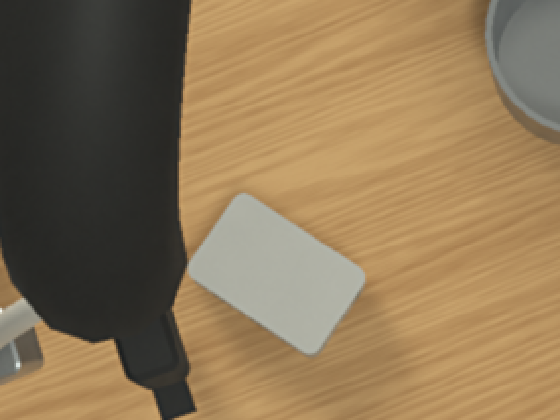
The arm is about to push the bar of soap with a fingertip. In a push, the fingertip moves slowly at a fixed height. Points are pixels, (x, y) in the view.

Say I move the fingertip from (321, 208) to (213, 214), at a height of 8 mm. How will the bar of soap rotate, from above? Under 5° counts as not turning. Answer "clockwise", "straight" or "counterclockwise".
counterclockwise
